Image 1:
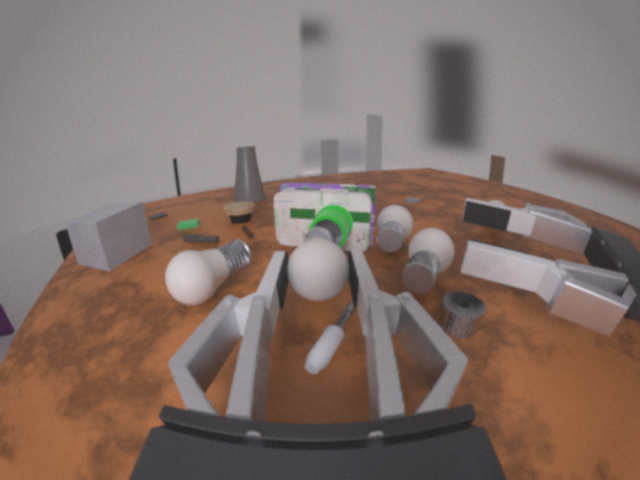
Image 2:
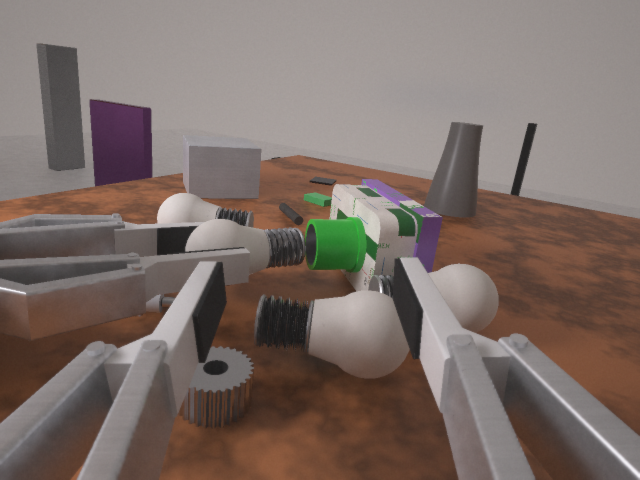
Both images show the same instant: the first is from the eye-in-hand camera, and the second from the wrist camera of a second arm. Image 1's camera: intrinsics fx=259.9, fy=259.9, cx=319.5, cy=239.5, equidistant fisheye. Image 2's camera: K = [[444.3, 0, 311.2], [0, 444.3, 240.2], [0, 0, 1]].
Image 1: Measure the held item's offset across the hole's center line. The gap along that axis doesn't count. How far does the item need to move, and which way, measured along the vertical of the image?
3.4 mm toward the top
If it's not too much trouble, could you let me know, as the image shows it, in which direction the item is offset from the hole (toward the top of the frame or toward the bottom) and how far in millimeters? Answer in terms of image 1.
Toward the bottom of the frame, 3.4 mm
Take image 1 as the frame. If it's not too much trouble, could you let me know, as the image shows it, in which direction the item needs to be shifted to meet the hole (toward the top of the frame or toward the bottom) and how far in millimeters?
Toward the top of the frame, 3.4 mm
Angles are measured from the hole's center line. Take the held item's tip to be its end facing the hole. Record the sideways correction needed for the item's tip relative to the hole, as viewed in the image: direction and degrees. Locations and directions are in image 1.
Right, 14°
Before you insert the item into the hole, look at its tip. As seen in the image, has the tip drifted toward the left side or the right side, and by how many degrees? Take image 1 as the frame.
The left side, 14 degrees
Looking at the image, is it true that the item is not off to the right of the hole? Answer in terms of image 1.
Yes
